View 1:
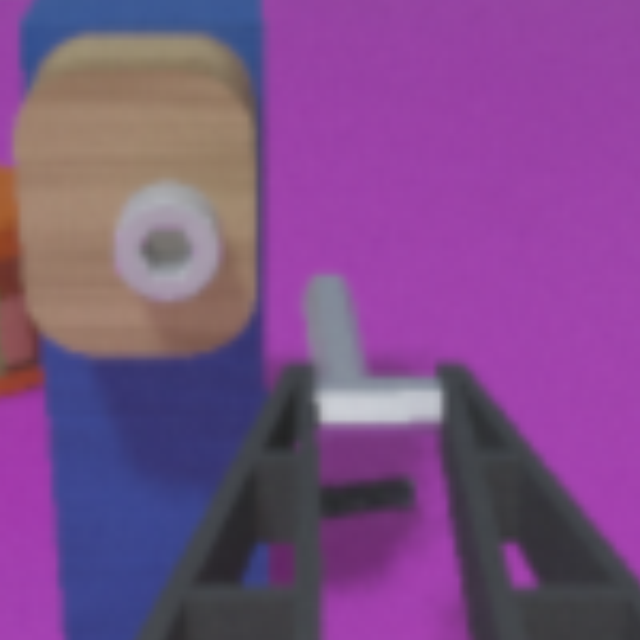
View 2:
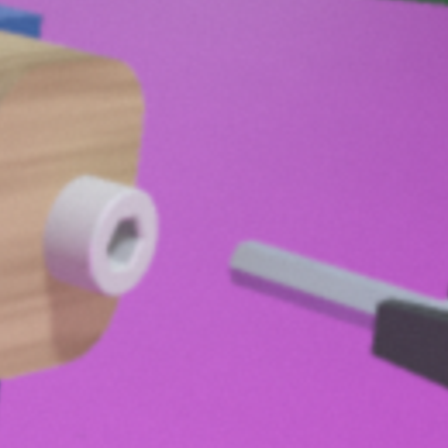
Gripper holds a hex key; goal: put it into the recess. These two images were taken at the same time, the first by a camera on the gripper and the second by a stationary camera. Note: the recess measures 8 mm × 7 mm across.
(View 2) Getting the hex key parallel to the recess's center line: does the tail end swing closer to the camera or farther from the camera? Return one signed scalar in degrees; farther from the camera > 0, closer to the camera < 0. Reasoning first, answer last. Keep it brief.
Tip at [239, 261]
20 mm back along its center line: [358, 300]
If it were straight, that would be at [357, 296]
The difference has a component of 2.6 px farther from the camera
At about 3.42 px/mm, that's 2.6 / 3.42 = 0.8 mm
Its tail end leans asin(0.8 / 20) = 2° that way, so its tip points closer to the camera
So: -2
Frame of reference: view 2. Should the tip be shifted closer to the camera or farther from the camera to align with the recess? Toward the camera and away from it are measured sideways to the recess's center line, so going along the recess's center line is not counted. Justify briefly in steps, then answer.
View 2: tip at [239, 261], recess at [125, 243]
View 1: tip at [327, 292], recess at [166, 253]
Let g be the gap along the axis, d the offset away from view 2's camera, and s the offset downward in view 2
s ≈ -2.3 mm
In view 2 it looks 16.7 mm out along the axis: 0.83 g + 0.56 d = 16.7
In view 1 it looks 23.8 mm across the axis (right is positive): 0.99 d - 0.13 s = 23.8
Solving: g = 4.1 mm, d = 23.7 mm
So: Closer
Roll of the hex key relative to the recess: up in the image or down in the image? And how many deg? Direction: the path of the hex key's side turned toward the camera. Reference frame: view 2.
Unclear from this view: somewhere between 25° up and 3° down. A closer look or another angle would help.
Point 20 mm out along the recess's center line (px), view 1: [158, 309]
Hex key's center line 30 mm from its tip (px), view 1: [343, 394]
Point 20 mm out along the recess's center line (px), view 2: [244, 279]
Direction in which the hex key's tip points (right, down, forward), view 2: [-0.72, -0.26, 0.65]
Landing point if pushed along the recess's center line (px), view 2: [215, 254]
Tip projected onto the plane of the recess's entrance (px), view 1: [326, 280]
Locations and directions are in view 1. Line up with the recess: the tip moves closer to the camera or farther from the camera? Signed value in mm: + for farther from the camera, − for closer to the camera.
-3.9
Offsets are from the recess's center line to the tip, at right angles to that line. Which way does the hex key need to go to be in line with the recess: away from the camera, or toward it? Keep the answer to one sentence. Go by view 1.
It needs to go toward the camera.
